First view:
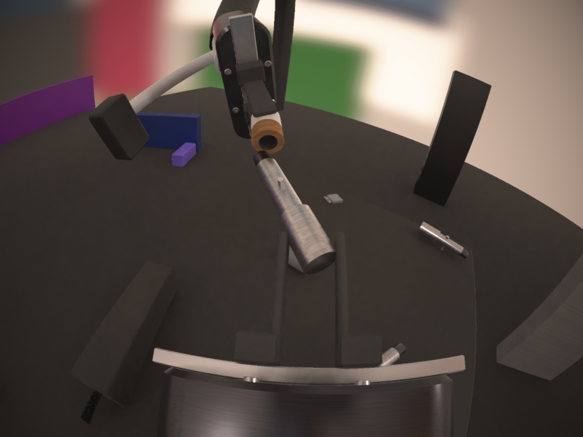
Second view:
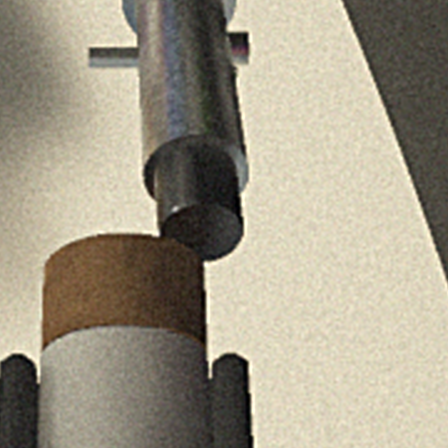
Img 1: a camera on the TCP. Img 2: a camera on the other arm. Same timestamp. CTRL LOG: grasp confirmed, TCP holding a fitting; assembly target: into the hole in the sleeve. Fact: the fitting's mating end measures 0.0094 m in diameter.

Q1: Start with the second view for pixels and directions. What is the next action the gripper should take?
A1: Tilt the fitting's tail end 17 degrees to the near side, pivoting on its tip. Shift the fitting 8.4 mm left and 5.1 mm to the far side. Then guide it straight in.
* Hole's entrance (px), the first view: (268, 142)
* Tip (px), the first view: (260, 156)
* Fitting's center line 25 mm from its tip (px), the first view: (277, 186)
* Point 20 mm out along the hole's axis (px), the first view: (270, 167)
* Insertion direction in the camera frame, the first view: [-0.13, -0.81, 0.57]
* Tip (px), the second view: (201, 234)
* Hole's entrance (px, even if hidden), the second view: (124, 269)
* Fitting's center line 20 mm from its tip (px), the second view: (190, 117)
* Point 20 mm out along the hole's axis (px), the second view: (123, 120)
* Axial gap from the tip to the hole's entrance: 1.4 mm
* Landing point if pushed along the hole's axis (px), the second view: (201, 246)
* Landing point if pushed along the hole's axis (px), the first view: (260, 155)
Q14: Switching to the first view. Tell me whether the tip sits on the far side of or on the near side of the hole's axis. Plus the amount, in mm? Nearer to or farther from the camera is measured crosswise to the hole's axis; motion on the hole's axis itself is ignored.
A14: 8.5 mm to the far side
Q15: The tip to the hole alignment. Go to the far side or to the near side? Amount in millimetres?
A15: 8.5 mm to the near side
